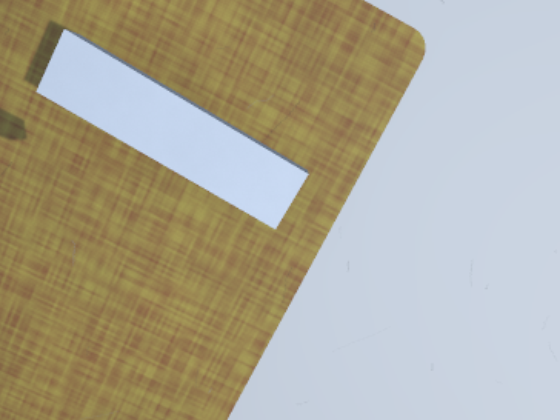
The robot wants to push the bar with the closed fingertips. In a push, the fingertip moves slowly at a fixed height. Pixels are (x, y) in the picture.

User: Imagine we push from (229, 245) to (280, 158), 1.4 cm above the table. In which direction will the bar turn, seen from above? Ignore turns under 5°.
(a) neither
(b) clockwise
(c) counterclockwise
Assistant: c
